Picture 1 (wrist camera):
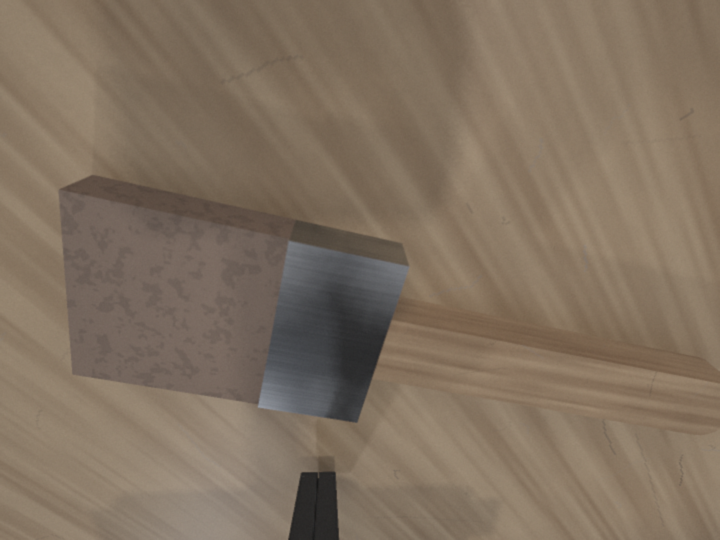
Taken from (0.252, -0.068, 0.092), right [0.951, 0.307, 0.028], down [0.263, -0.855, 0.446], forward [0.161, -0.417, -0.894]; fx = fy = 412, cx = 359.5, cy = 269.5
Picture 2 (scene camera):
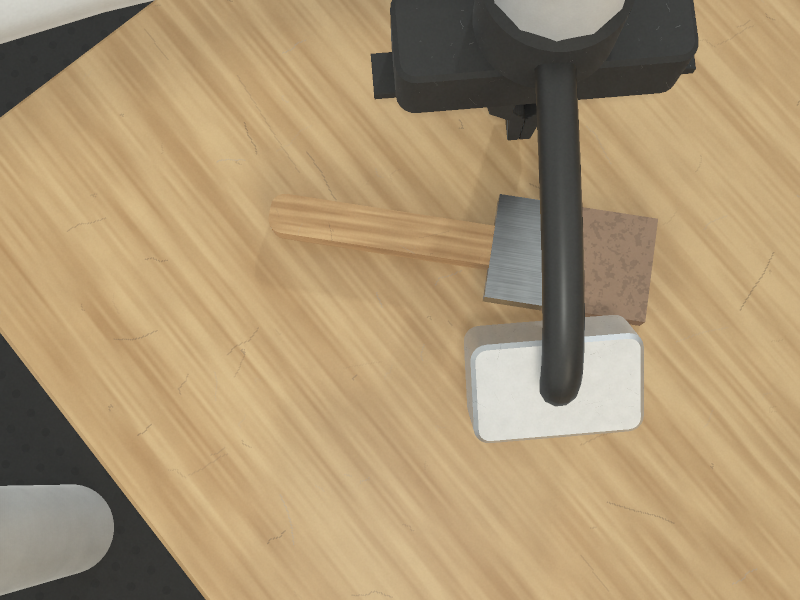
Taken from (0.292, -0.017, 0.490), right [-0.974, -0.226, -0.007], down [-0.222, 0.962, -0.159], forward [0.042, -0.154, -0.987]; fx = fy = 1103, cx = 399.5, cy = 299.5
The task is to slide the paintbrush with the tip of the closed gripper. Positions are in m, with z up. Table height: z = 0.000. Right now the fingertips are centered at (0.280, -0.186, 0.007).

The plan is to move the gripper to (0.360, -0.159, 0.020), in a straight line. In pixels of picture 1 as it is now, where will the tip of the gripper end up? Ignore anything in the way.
(610, 526)

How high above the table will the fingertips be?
0.020 m

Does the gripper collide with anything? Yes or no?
No
